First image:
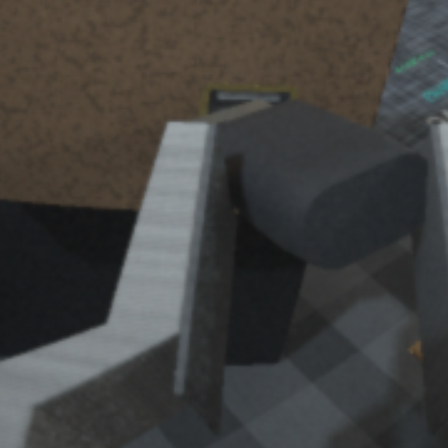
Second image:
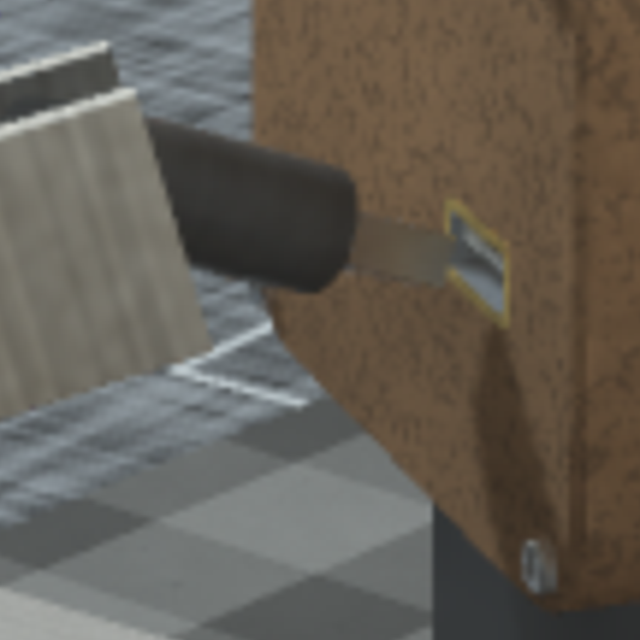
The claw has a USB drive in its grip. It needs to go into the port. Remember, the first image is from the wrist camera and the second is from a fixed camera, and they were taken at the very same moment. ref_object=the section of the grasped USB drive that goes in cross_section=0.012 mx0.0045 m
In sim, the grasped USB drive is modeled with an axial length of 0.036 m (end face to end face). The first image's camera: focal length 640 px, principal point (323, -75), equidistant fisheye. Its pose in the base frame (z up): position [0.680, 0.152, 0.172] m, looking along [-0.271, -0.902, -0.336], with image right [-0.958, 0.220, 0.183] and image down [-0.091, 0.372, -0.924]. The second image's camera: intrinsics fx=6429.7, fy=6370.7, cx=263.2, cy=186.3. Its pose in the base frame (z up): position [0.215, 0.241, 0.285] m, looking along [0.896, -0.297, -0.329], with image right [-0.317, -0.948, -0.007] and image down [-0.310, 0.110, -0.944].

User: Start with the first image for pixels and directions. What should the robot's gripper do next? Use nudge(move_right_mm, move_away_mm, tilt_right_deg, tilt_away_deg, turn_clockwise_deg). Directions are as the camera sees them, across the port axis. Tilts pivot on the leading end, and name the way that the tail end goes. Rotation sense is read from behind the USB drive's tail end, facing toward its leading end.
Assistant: nudge(3.9, 0.9, -21, 20, 12)
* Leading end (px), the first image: (226, 123)
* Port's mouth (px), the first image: (249, 104)
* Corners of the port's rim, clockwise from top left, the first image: (209, 89), (291, 92), (286, 118), (206, 115)
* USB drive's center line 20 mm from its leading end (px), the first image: (292, 165)
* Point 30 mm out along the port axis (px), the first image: (282, 257)
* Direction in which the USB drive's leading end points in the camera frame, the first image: [-0.52, 0.02, 0.85]
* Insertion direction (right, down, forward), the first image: [-0.22, -0.37, 0.90]
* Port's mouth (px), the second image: (476, 262)
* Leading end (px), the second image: (403, 254)
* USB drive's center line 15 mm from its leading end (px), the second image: (261, 217)
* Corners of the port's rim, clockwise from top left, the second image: (449, 207), (504, 257), (504, 317), (449, 266)
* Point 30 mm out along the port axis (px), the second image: (113, 305)
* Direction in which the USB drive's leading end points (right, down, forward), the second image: [0.75, 0.20, 0.63]
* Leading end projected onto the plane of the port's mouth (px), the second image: (459, 247)
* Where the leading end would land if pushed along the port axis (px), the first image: (223, 103)
